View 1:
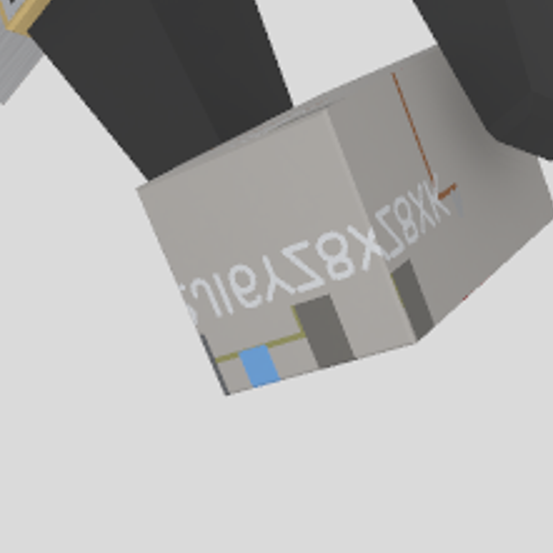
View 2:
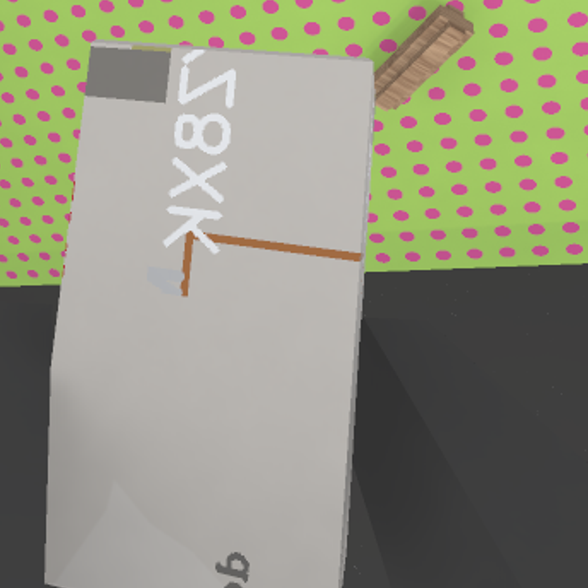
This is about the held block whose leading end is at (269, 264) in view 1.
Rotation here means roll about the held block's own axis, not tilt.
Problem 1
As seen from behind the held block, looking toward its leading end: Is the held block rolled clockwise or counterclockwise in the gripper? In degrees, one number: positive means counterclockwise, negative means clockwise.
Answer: 20
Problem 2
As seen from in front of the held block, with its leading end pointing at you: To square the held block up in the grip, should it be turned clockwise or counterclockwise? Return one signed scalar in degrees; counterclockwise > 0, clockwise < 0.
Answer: 20
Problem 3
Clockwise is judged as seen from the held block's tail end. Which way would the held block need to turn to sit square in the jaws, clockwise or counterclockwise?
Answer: clockwise
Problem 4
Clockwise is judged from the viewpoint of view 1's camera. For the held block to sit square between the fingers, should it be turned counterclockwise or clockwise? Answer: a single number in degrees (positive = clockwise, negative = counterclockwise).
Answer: -20
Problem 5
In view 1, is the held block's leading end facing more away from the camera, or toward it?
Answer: toward
